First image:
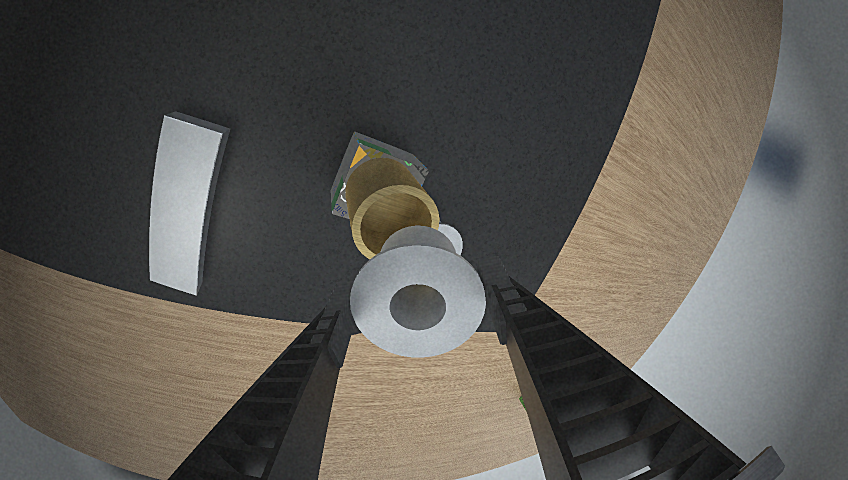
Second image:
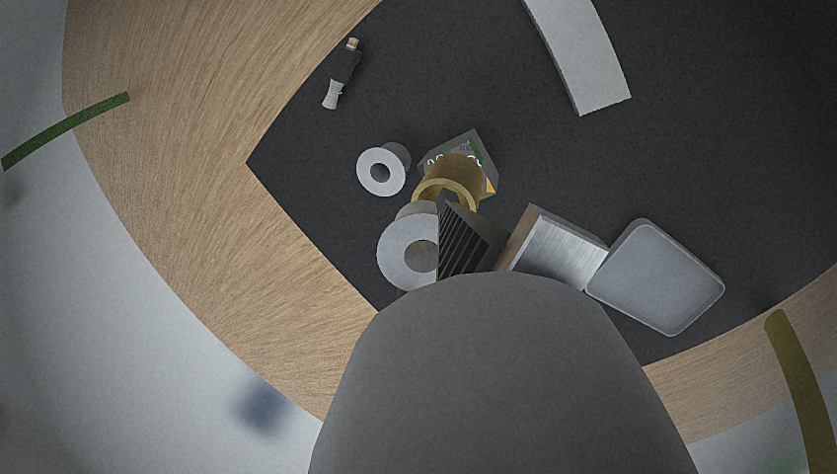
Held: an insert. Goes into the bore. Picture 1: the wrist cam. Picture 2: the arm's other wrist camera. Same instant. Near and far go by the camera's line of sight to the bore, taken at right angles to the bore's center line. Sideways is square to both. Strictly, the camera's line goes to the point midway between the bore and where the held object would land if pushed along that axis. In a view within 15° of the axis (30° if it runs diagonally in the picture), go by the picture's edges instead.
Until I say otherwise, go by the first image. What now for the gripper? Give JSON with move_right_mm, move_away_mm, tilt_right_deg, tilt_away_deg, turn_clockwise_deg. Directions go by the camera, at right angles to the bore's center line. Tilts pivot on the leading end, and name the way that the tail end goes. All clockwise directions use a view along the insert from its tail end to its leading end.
{"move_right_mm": -1.8, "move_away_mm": -6.5, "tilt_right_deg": 12, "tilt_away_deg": 15, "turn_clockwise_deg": 0}
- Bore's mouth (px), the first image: (396, 227)
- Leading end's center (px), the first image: (418, 262)
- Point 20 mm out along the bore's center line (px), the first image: (407, 249)
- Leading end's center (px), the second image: (422, 227)
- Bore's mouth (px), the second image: (442, 208)
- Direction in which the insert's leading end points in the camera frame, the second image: [0.00, -0.44, 0.90]
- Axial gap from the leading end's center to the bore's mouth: 23 mm
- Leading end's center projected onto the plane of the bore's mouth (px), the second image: (432, 208)
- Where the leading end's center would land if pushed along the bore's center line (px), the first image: (405, 236)
